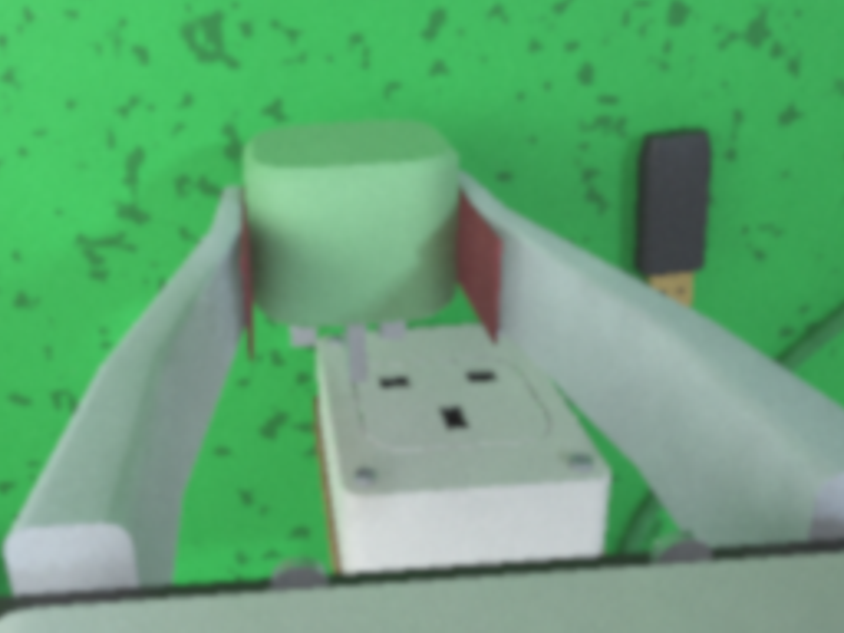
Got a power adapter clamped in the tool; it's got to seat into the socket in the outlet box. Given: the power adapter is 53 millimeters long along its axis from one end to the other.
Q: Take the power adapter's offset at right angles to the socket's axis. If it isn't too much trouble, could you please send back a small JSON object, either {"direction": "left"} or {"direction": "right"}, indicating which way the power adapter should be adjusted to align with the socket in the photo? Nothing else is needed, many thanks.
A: {"direction": "right"}
